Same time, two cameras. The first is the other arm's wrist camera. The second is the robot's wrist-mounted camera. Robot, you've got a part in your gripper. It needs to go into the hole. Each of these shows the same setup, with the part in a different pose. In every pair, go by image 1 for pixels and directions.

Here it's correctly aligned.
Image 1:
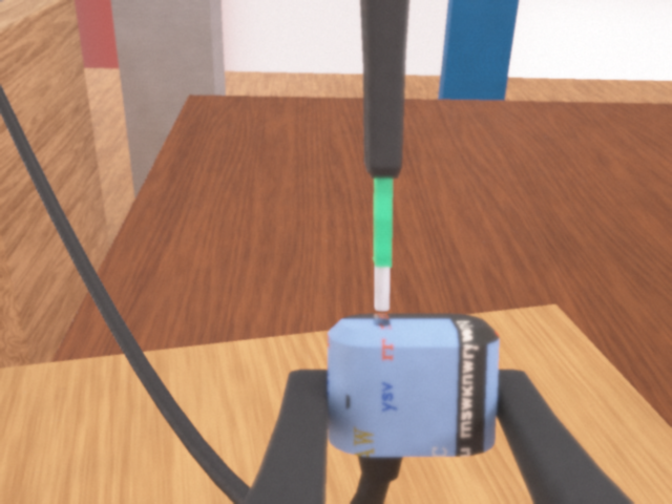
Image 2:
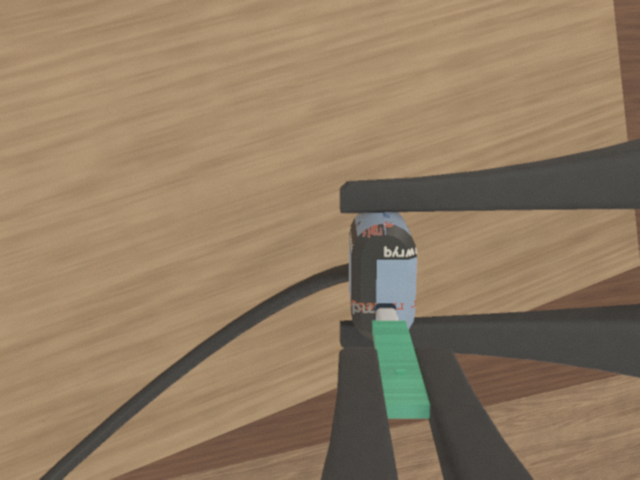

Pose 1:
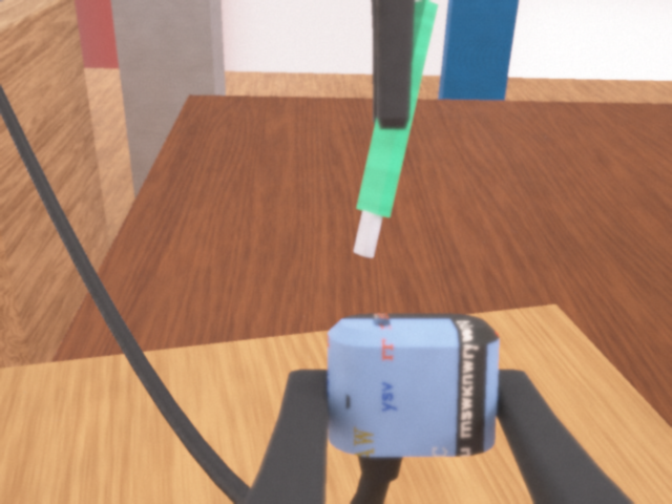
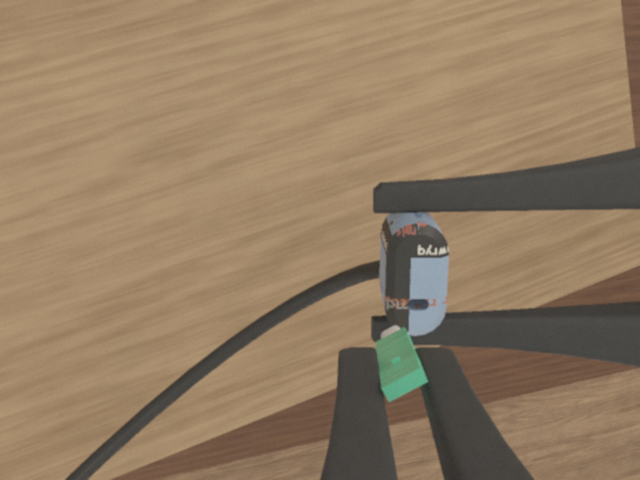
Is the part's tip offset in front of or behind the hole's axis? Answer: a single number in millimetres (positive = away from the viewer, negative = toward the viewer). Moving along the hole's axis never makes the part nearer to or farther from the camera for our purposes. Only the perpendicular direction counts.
6.5
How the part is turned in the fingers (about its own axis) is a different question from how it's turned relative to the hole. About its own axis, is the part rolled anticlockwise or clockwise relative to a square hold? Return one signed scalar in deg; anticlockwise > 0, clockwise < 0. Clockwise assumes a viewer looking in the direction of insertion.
29

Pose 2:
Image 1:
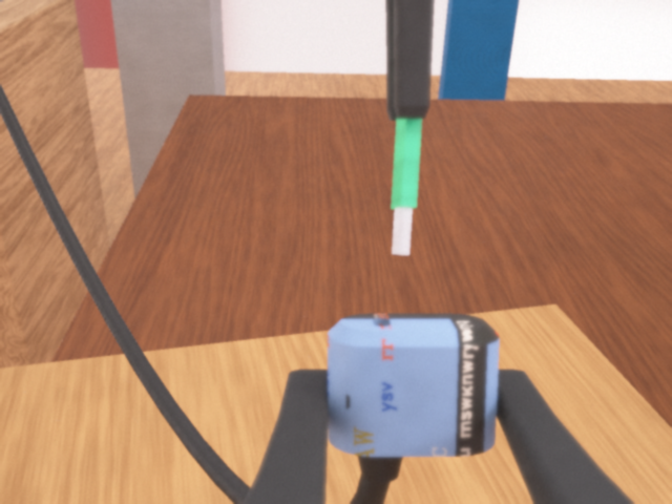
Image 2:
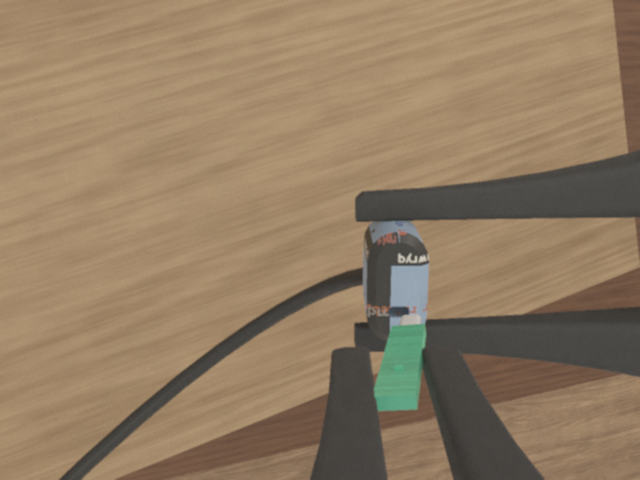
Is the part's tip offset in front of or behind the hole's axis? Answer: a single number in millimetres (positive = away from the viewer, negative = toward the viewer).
-1.2
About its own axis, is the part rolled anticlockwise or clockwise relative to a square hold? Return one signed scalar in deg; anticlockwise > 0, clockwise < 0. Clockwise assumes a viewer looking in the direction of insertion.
8

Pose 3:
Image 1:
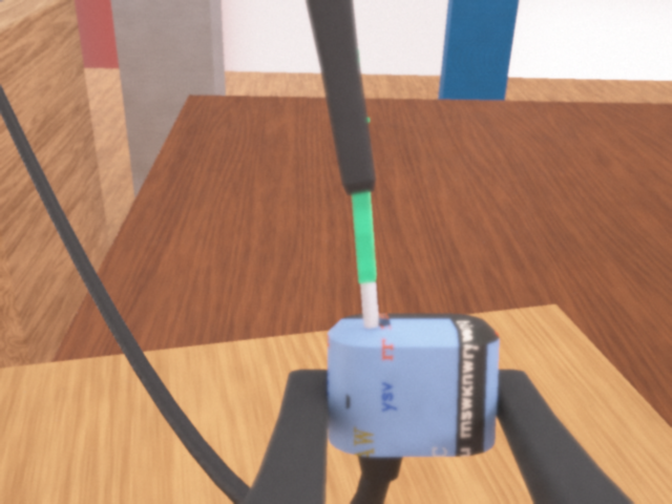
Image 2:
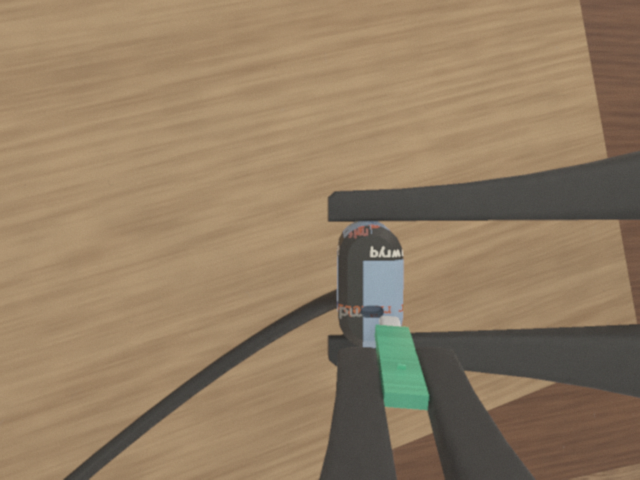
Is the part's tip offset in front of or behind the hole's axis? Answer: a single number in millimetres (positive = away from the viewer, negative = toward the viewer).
-3.5
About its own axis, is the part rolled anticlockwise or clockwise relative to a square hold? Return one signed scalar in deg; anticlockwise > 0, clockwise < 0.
-4

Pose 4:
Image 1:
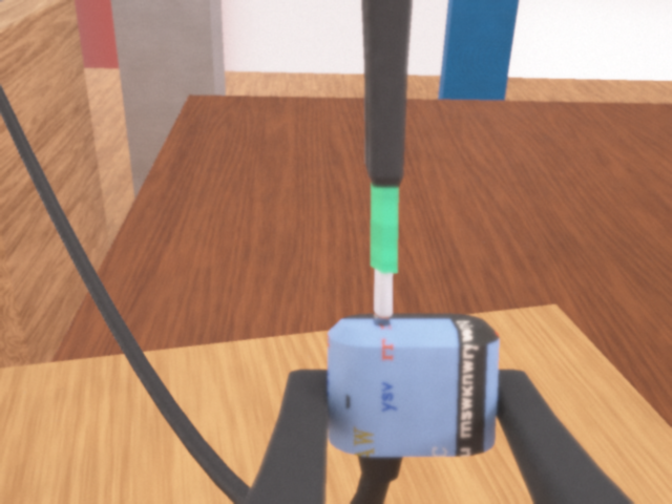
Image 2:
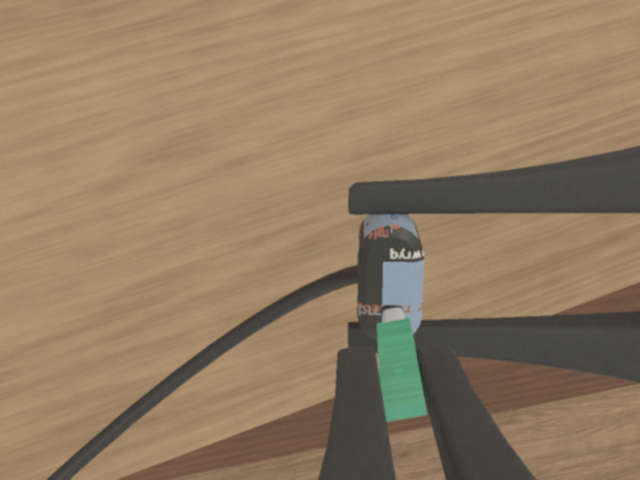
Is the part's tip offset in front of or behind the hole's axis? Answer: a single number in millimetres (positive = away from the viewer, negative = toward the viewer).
-0.2
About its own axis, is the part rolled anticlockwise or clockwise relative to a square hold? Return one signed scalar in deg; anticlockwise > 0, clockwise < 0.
12
